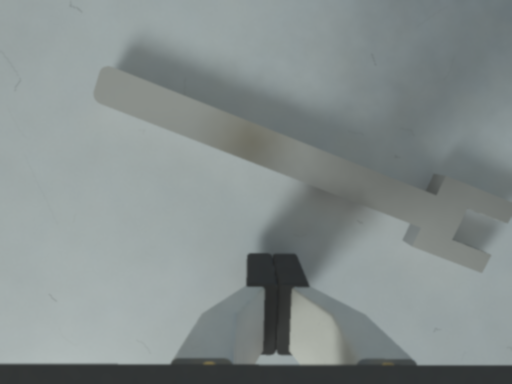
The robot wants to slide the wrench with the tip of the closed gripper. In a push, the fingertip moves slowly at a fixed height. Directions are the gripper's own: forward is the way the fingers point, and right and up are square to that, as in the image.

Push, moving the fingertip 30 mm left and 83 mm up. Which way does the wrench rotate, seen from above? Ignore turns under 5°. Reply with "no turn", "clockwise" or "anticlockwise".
clockwise

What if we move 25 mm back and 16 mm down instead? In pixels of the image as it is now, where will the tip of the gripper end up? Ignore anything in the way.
[274, 354]

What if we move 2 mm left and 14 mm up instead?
[267, 251]

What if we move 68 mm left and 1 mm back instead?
[107, 281]
